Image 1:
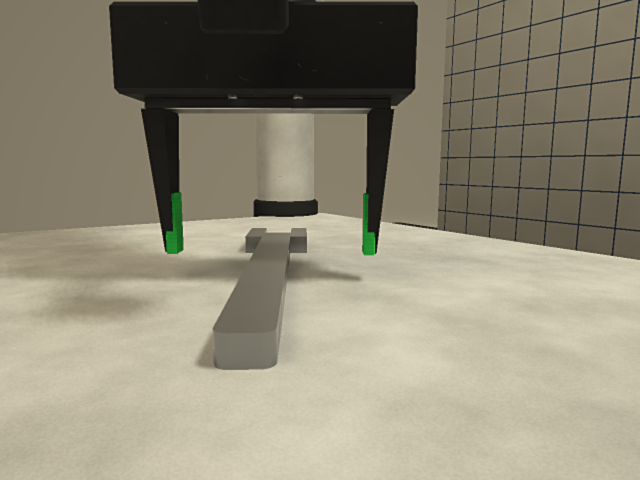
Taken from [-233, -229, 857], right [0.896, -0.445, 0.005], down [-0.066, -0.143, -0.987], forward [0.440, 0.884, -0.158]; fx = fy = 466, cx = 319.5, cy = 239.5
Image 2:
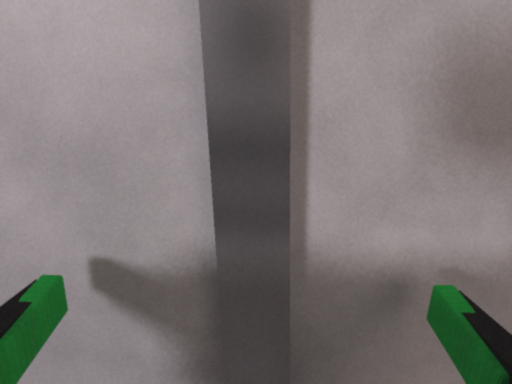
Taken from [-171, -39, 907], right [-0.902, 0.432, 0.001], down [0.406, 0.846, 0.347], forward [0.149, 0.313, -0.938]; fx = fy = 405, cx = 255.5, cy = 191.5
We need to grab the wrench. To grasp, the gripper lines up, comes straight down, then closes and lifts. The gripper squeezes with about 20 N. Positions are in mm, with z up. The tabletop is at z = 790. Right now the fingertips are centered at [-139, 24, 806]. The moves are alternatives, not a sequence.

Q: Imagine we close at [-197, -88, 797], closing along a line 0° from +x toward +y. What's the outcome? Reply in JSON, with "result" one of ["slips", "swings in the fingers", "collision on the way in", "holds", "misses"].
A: {"result": "slips"}

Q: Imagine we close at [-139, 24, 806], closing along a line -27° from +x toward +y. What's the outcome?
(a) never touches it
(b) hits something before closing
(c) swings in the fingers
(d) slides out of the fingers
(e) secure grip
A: a

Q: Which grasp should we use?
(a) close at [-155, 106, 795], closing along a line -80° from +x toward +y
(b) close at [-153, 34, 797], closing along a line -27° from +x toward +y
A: (b)

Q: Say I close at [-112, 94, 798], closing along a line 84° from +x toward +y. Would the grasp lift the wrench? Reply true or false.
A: false

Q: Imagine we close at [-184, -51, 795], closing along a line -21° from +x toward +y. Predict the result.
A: It swings in the fingers, since they grip too far from its center of mass.

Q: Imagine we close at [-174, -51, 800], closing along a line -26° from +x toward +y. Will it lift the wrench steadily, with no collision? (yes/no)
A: no
